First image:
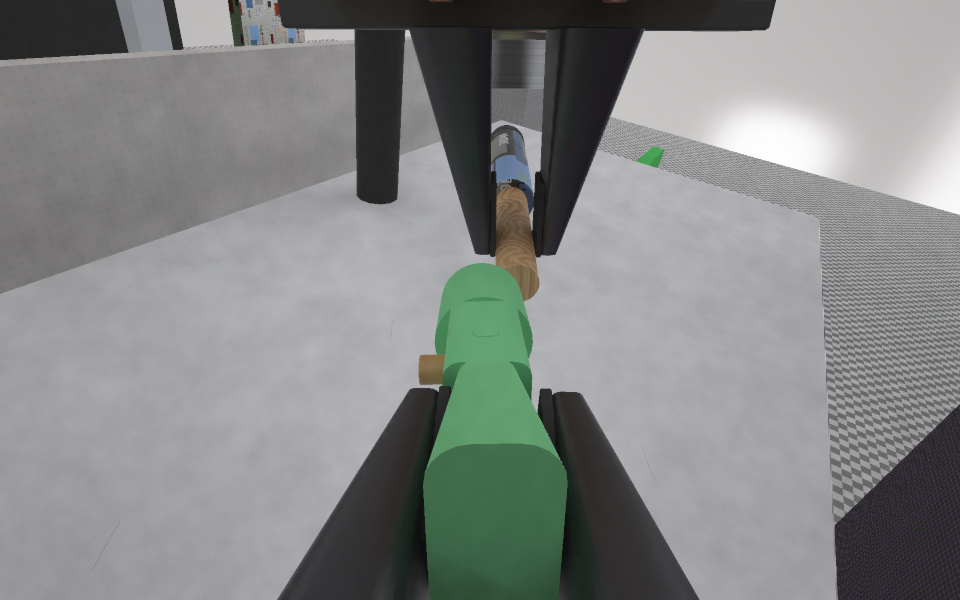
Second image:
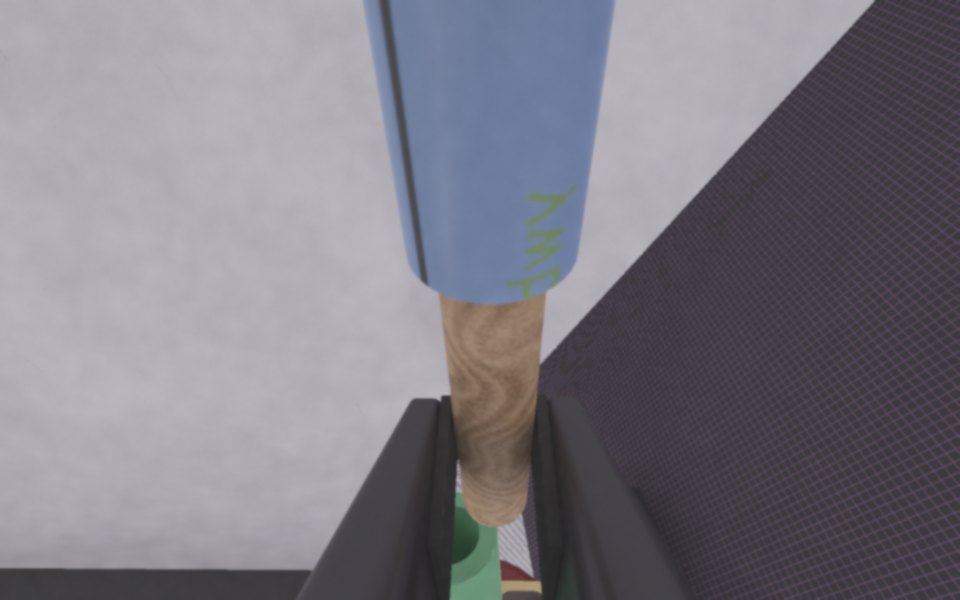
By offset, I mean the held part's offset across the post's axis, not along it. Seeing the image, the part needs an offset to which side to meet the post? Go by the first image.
The right

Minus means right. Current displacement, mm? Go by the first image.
8.6 mm

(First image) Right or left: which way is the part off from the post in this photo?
It's off to the left.

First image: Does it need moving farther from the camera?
Yes.

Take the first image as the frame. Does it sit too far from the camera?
No.

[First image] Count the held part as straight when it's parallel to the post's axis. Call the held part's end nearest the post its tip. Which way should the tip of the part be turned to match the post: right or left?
Right

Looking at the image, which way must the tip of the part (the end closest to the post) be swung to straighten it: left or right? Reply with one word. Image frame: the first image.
right

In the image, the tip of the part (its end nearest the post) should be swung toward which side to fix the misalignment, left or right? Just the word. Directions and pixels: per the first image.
right

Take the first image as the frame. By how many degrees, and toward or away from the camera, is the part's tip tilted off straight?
12 degrees, away from the camera.

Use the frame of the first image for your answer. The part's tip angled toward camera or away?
away
